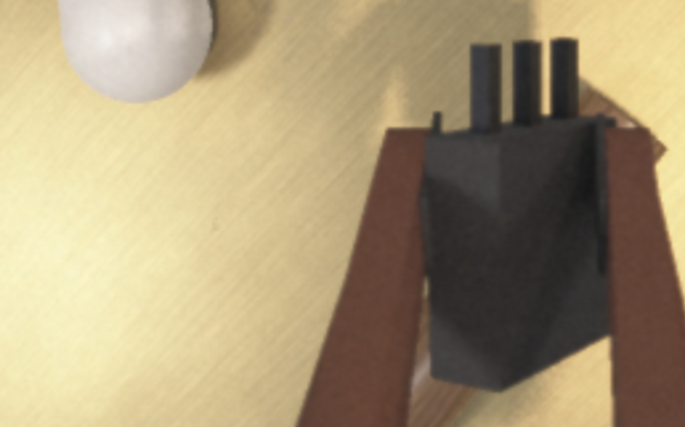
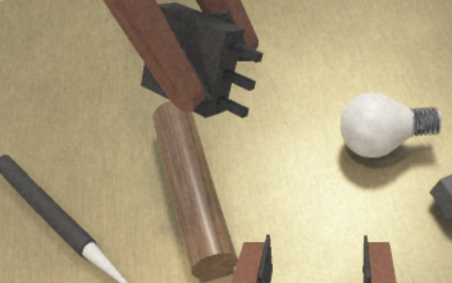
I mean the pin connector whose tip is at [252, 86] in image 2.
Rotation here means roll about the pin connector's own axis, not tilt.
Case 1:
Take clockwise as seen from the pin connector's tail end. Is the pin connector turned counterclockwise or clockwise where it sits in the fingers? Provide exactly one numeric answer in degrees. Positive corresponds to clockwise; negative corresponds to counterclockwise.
-30
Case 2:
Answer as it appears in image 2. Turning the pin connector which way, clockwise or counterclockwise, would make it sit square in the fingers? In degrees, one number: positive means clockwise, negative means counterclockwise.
-30
